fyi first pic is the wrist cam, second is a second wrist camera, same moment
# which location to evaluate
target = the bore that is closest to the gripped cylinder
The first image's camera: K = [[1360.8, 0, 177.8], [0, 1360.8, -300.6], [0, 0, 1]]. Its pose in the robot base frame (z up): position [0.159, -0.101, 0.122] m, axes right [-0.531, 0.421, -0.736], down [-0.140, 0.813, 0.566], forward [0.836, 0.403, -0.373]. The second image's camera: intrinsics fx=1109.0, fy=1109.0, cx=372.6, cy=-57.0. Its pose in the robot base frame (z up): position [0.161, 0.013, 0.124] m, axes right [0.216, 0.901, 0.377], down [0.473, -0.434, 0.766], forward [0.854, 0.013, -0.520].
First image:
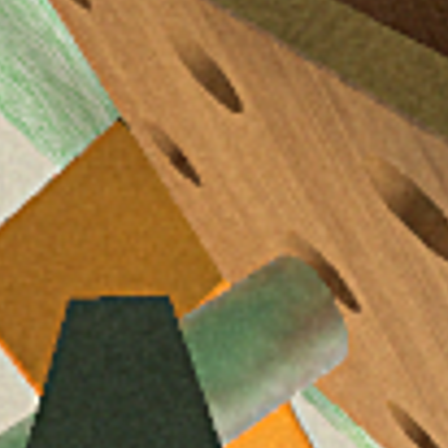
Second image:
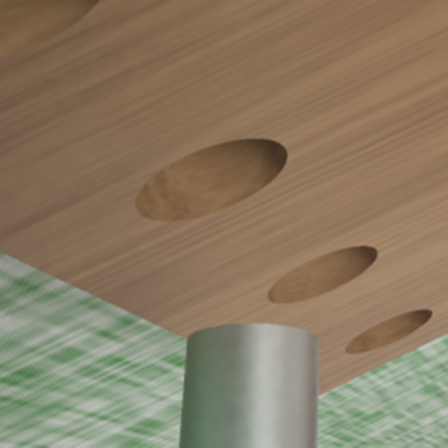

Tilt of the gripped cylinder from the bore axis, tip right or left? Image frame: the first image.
right
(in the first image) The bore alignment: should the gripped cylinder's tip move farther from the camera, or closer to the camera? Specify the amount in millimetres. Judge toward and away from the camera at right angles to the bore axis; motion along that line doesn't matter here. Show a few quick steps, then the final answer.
The first image: tip at [308, 309], bore at [414, 210]
The second image: tip at [253, 341], bore at [213, 181]
Let g be the gap along the axis, d the offset away from the first image's camera, and s the offset to the right in the first image
s ≈ -0.7 mm
In the first image it looks 12.4 mm out along the axis: 0.96 g + 0.27 d = 12.4
In the second image it looks -1.0 mm across the axis (right is positive): 0.88 d + 0.48 s = -1.0
Solving: g = 13.1 mm, d = -0.8 mm
=> farther, 0.8 mm
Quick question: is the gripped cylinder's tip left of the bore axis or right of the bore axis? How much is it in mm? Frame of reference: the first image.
left, 0.7 mm
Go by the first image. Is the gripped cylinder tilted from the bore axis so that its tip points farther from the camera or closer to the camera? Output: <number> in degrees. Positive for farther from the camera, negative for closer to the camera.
+19
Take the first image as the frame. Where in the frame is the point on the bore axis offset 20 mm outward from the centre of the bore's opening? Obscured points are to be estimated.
[255, 377]
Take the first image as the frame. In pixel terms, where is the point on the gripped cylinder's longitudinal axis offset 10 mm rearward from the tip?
[218, 370]
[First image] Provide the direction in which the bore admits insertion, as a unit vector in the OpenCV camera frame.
[0.74, -0.57, 0.37]
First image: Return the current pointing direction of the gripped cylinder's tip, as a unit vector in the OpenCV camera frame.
[0.79, -0.25, 0.56]
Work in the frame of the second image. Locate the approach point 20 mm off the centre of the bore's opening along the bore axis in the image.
[297, 427]
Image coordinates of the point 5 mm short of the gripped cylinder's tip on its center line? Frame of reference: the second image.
[250, 412]
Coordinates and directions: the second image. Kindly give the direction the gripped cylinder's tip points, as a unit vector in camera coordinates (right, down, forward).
[-0.02, -0.83, 0.56]
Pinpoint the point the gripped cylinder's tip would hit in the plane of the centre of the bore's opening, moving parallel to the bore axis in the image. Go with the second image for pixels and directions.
[201, 187]
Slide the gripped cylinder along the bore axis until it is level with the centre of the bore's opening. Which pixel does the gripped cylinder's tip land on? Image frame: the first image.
[410, 202]
